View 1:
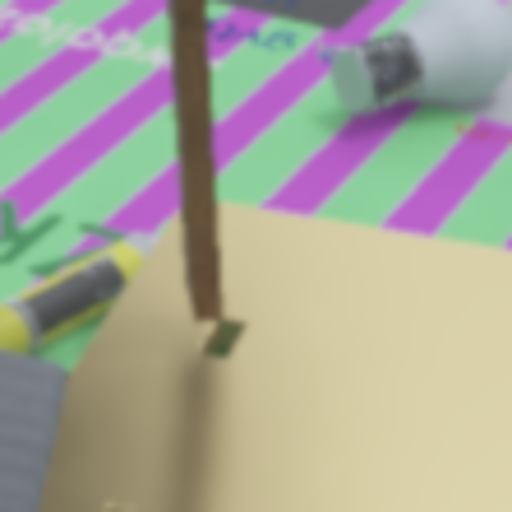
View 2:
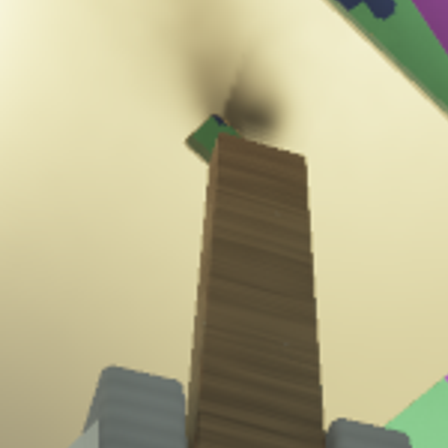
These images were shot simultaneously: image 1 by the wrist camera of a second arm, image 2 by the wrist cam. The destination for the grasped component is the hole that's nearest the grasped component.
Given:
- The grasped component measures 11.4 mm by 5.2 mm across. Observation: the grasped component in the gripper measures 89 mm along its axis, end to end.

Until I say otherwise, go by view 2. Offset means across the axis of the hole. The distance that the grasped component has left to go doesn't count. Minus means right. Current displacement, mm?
-3.0 mm

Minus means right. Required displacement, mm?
3.0 mm

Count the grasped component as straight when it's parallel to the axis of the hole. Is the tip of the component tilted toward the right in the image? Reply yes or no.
yes

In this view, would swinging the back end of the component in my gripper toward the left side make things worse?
Yes

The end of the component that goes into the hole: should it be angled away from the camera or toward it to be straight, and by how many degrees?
Toward the camera, 6°

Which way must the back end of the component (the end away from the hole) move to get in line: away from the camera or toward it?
Away from the camera

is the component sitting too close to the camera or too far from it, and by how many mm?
too close to the camera, 1.8 mm

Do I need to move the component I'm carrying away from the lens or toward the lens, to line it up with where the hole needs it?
I need to move it away from the lens.

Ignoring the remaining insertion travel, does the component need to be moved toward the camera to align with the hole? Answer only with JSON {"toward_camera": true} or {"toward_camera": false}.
{"toward_camera": false}

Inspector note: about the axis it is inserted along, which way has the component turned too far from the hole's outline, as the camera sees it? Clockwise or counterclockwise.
counterclockwise

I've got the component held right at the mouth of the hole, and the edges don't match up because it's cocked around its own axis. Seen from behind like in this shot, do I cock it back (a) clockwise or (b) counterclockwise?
a
